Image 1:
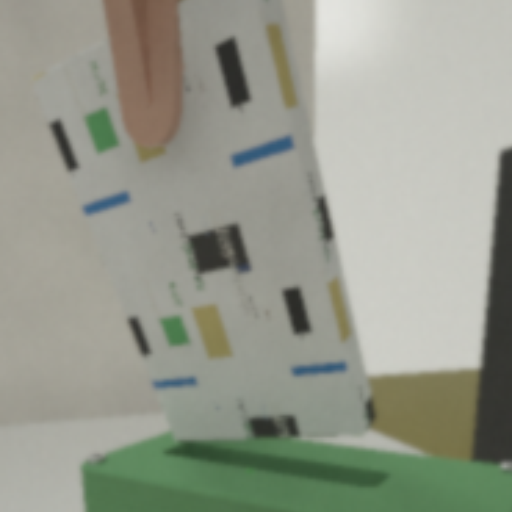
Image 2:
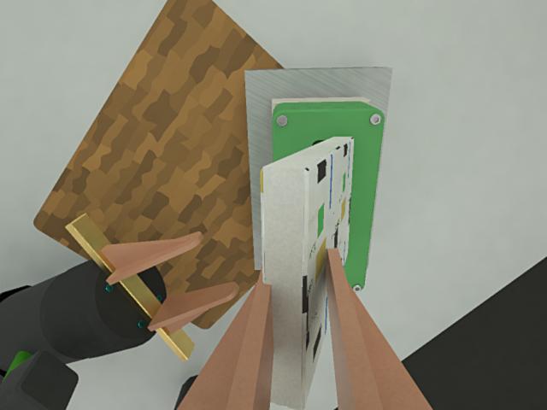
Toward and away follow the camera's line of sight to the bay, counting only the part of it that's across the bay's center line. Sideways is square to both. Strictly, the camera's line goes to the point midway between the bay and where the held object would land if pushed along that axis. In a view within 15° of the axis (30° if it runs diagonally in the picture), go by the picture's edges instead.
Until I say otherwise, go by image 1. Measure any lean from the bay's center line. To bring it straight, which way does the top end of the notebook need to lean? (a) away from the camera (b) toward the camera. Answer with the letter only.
a
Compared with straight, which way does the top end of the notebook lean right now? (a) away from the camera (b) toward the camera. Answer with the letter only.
b
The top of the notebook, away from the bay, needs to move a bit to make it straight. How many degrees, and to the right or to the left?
15.8° to the right
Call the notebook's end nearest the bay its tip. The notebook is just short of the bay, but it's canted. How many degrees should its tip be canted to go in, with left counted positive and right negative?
+15.8°
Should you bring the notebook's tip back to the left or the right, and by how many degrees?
The left, 15.8°
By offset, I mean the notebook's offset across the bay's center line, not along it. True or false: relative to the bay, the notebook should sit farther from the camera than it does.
False
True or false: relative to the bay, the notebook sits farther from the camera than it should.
True
